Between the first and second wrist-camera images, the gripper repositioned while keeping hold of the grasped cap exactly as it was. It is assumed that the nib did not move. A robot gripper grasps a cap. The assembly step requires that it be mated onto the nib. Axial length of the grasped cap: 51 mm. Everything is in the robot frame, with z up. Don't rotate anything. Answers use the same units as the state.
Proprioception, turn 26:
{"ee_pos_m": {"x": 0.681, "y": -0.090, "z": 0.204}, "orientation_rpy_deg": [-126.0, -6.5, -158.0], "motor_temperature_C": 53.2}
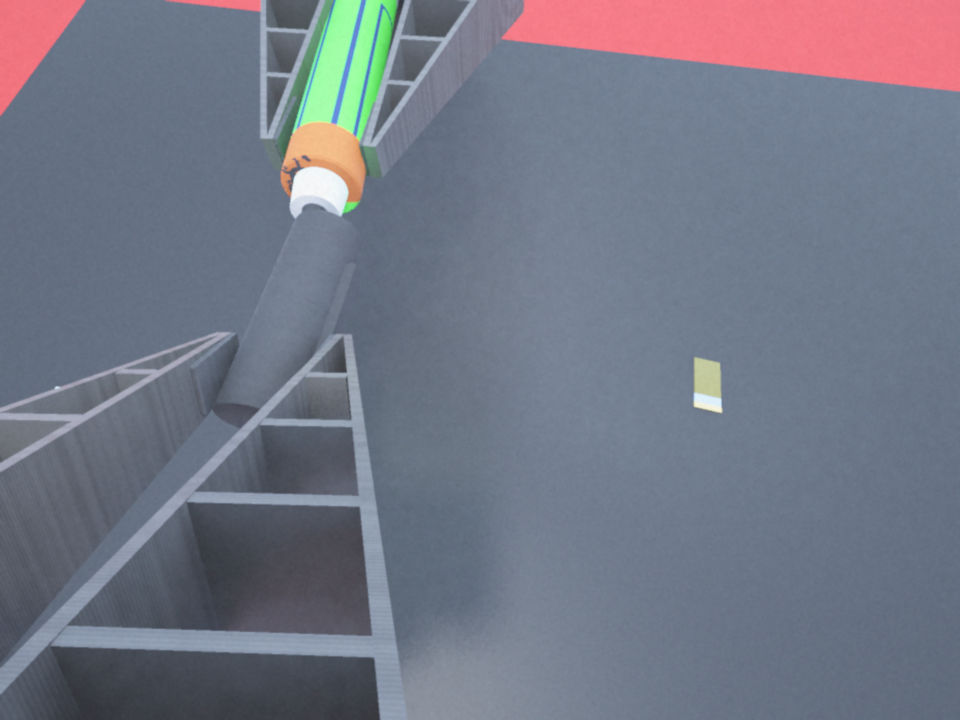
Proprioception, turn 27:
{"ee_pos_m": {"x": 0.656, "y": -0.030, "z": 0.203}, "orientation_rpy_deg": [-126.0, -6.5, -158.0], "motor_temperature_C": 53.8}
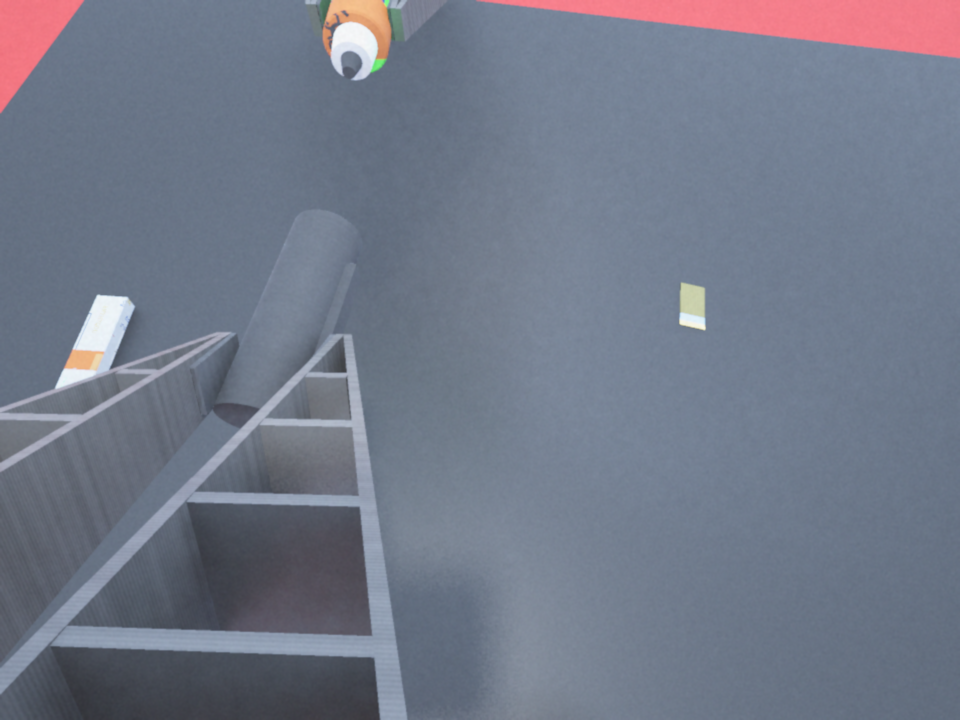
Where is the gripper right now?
{"x": 0.656, "y": -0.030, "z": 0.203}
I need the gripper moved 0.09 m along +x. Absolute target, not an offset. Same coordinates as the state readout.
{"x": 0.746, "y": -0.030, "z": 0.203}
